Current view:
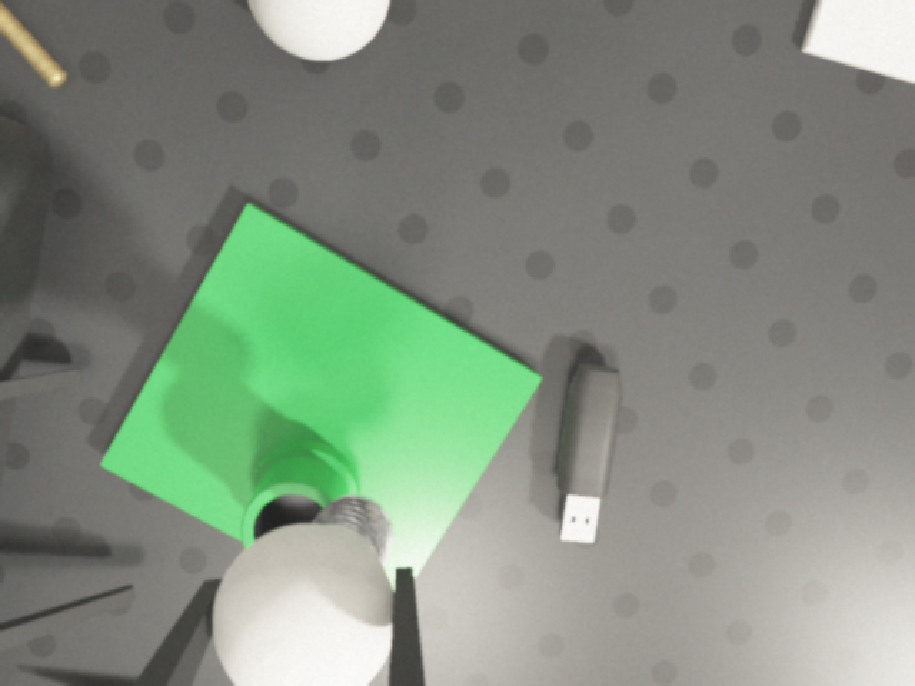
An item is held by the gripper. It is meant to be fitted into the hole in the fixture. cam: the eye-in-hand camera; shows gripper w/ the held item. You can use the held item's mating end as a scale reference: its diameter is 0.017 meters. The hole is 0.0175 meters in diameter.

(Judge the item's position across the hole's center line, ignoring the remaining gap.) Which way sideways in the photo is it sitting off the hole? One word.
right
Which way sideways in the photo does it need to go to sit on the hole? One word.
left
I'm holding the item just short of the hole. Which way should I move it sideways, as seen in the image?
Left.
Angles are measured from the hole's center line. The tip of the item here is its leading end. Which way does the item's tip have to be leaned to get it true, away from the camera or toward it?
Away
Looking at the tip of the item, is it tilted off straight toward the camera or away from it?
Toward
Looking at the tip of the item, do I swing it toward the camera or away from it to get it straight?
Away
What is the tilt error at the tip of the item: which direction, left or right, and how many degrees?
Right, 9°
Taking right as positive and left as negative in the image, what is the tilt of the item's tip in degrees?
9°
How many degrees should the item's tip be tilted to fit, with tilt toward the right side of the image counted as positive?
-9°
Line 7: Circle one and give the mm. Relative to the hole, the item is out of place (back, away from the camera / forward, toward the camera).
Forward, toward the camera, 8 mm
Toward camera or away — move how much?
8 mm away from the camera.
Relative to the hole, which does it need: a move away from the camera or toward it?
away
